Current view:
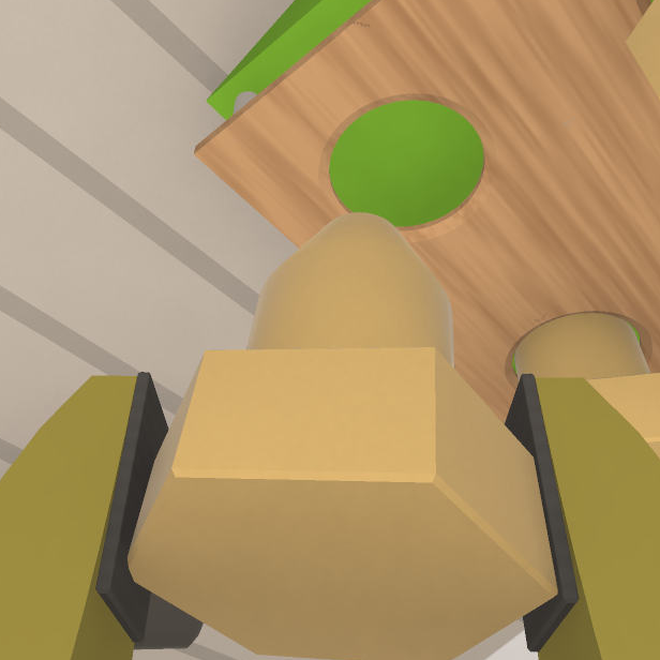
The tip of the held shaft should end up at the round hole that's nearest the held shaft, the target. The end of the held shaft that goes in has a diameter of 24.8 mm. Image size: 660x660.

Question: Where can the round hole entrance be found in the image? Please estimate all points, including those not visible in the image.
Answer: x=406, y=174
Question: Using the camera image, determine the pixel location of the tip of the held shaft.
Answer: x=360, y=246
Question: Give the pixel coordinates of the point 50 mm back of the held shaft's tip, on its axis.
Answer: x=327, y=579
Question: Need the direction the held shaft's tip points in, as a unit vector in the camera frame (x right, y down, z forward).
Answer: [0.13, -0.71, 0.70]
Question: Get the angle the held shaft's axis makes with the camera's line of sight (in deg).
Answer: 39°
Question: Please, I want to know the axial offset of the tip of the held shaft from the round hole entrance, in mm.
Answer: 24.2 mm
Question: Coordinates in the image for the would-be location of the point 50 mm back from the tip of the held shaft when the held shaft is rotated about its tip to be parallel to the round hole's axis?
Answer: x=373, y=585
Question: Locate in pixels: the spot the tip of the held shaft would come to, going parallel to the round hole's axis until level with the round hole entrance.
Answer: x=357, y=151
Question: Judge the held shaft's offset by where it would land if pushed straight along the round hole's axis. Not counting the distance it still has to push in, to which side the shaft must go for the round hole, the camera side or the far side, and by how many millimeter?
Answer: To the far side, 5.6 mm.
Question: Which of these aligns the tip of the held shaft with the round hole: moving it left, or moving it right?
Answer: Right
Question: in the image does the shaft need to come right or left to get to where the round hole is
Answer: right
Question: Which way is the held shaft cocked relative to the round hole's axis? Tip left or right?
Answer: Right
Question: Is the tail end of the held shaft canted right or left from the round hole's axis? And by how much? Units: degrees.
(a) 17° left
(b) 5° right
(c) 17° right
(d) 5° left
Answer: d
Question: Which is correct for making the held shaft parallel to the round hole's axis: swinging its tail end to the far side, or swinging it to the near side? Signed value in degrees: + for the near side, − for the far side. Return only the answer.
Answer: -1
